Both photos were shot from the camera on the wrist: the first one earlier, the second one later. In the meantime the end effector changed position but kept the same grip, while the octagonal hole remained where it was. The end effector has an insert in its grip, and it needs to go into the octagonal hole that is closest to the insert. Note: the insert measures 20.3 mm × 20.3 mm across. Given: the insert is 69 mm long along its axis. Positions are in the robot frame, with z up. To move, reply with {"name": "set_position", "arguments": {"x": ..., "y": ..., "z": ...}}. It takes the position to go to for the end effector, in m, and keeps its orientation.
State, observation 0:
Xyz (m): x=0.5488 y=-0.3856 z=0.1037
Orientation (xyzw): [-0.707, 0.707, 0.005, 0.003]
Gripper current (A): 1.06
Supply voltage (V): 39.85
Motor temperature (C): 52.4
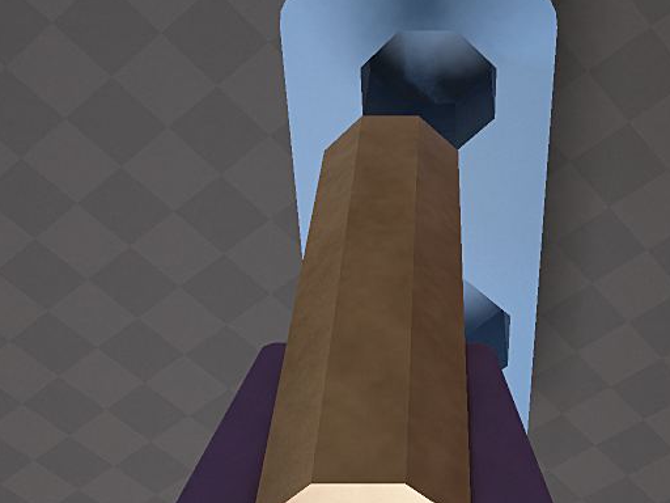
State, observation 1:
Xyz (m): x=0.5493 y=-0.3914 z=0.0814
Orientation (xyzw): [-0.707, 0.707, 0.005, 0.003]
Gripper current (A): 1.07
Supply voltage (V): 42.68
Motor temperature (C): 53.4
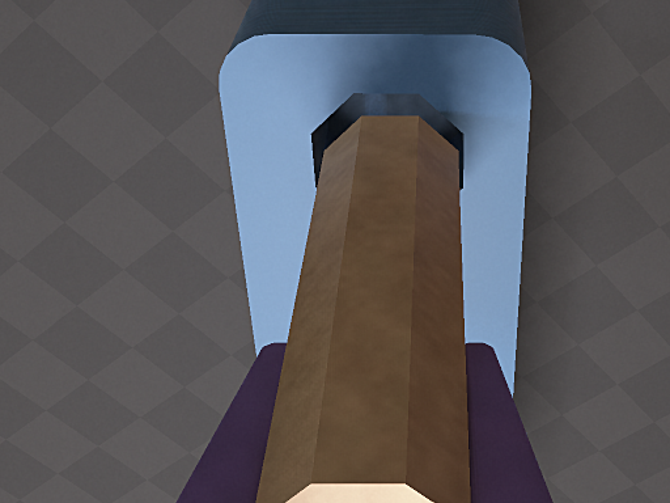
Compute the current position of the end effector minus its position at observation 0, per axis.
x=0.0005 y=-0.0058 z=-0.0223
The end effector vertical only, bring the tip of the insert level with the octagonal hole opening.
{"name": "set_position", "arguments": {"x": 0.5493, "y": -0.3914, "z": 0.0790}}
